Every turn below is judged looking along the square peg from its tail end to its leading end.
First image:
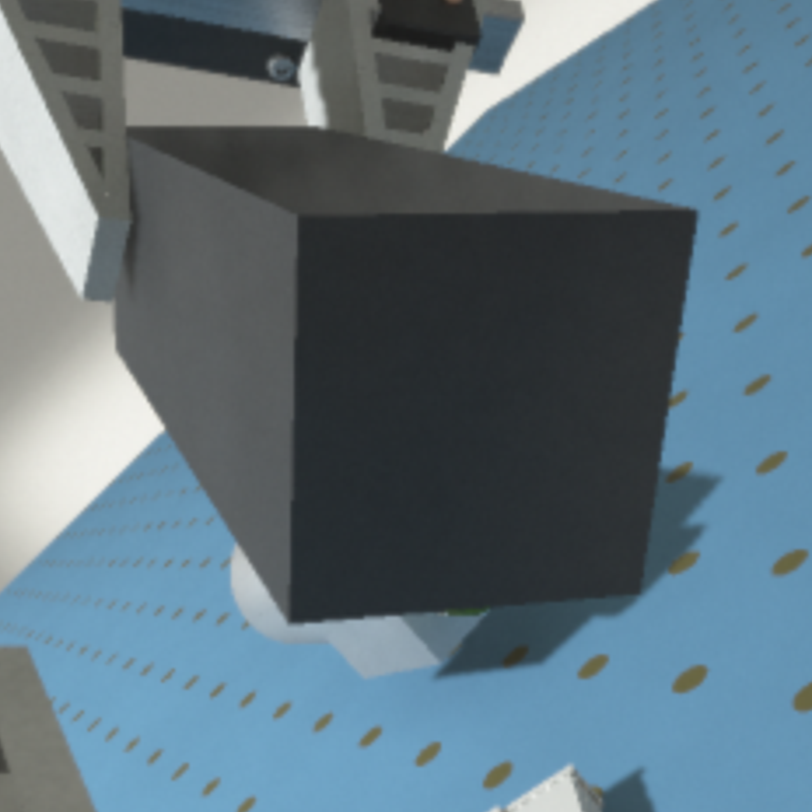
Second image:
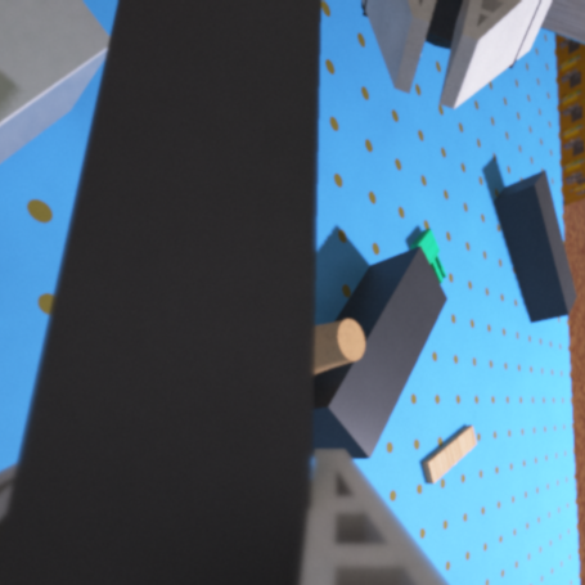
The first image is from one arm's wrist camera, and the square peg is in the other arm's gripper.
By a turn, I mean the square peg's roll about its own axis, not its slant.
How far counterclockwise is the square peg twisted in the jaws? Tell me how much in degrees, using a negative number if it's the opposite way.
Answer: -8
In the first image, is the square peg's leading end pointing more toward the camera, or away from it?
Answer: Toward
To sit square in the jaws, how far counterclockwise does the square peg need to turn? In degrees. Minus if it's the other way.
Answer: +8
